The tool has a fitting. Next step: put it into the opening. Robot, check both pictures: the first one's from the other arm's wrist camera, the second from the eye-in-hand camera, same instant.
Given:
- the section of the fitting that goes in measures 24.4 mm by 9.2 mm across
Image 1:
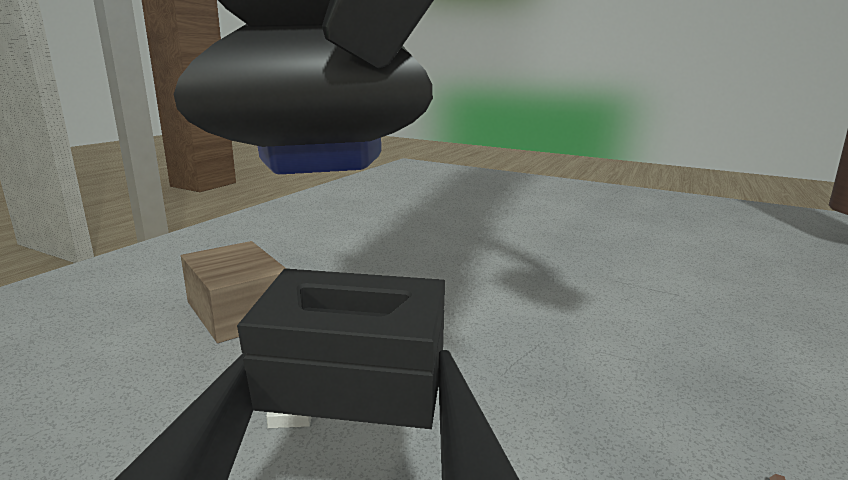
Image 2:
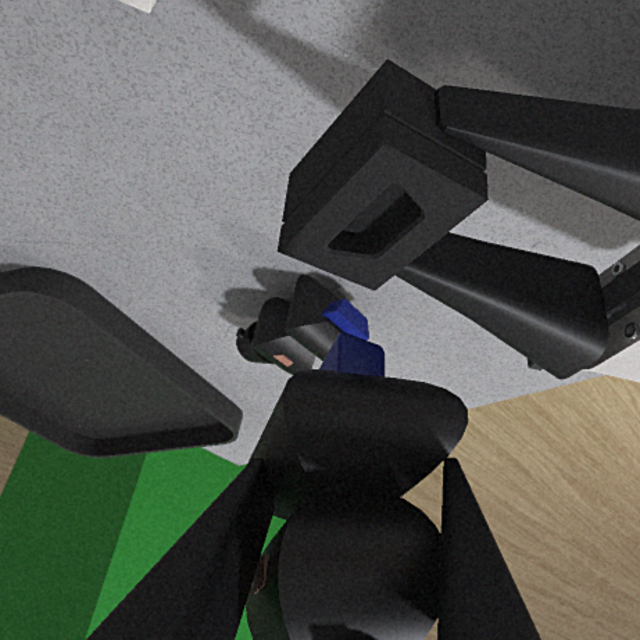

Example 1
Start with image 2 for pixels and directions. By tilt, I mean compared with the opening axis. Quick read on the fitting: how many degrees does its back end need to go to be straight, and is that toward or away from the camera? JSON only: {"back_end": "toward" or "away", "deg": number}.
{"back_end": "toward", "deg": 2}
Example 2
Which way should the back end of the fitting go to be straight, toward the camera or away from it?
Toward the camera, by 2°.
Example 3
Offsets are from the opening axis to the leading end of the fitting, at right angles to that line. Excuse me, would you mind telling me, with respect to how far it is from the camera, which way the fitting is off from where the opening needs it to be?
Too far from the camera
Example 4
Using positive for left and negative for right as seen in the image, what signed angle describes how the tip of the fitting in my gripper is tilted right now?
3°
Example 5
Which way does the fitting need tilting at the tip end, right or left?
Right
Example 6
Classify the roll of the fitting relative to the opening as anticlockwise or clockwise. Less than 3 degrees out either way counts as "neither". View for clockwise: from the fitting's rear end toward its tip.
anticlockwise
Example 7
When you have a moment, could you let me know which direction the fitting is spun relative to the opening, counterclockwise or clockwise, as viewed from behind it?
Counterclockwise
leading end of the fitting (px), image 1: [321, 164]
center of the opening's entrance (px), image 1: [349, 299]
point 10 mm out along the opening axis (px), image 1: [346, 258]
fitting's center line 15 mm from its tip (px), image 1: [312, 86]
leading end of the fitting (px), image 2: [347, 364]
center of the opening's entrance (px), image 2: [377, 228]
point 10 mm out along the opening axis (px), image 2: [375, 268]
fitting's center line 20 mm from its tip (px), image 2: [344, 473]
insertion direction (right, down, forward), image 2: [-0.02, -0.84, 0.54]
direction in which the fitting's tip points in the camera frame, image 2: [-0.06, -0.86, 0.50]
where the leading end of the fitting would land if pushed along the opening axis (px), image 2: [357, 235]
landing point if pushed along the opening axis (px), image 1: [331, 293]
